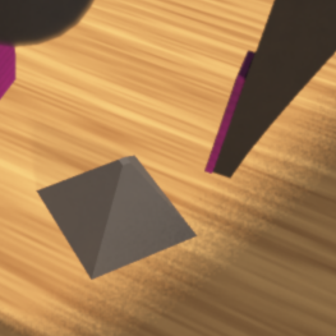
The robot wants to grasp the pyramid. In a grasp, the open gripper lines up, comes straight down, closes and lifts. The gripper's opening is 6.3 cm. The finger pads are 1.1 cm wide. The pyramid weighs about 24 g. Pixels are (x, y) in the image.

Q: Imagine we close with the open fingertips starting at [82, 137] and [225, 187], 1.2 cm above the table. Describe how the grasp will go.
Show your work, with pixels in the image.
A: Way in: clear.
The fingers overlap it by 0.5 cm from their tips.
They meet a corner or a slope.
That's too steep for friction to hold.
Answer: It slips out of the fingers as they lift.
